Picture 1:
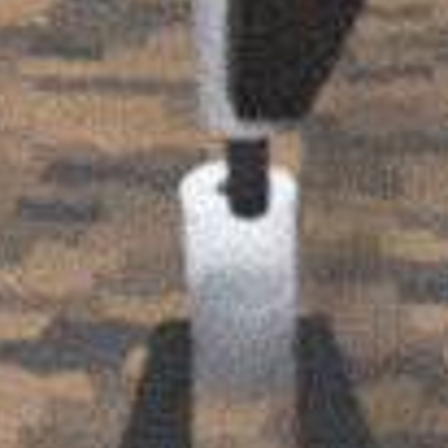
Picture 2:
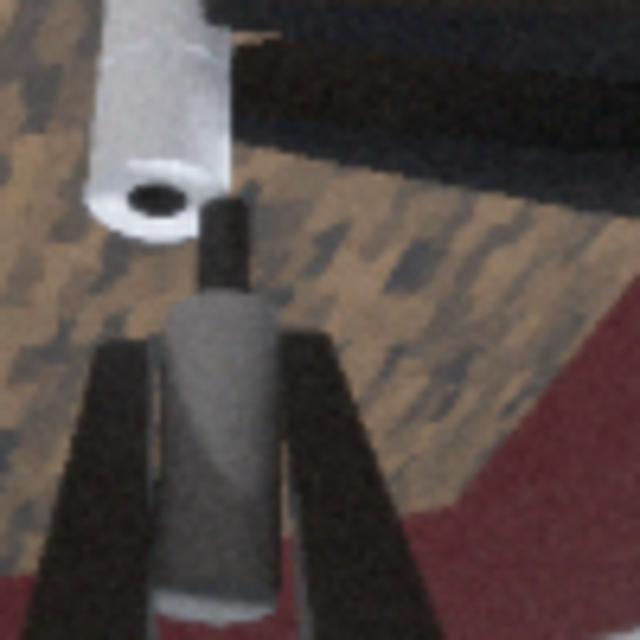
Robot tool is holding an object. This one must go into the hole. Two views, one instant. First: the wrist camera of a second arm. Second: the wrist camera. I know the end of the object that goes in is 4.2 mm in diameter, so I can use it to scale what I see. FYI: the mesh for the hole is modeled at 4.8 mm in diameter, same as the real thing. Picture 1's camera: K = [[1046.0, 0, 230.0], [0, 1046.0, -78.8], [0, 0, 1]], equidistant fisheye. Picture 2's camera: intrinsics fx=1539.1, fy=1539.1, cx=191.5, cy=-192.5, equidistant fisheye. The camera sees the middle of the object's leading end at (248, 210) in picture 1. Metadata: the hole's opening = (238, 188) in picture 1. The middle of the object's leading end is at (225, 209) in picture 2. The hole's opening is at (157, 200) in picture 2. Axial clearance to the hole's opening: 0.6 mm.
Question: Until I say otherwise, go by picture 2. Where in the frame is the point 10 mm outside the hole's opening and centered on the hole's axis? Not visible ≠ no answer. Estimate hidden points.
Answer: (150, 312)
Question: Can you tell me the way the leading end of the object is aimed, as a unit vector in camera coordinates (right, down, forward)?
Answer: [0.04, -0.64, 0.76]
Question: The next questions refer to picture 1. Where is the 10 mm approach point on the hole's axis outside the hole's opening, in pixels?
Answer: (235, 96)
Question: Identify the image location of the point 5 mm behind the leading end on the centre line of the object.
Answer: (247, 163)
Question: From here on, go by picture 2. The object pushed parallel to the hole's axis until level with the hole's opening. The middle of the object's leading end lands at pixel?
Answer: (225, 202)
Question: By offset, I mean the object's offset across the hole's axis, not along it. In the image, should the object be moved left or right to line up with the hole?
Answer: Left
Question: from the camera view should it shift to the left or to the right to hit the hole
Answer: to the left
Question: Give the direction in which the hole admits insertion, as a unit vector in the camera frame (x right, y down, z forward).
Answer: [0.04, -0.64, 0.76]
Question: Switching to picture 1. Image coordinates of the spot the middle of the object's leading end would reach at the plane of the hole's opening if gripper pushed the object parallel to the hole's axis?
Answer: (248, 216)
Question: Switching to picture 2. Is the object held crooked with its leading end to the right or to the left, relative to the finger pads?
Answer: Right
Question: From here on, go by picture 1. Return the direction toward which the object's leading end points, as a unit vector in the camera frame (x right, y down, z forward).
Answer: [0.03, 0.96, 0.28]
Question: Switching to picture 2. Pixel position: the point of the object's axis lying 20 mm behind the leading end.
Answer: (219, 444)
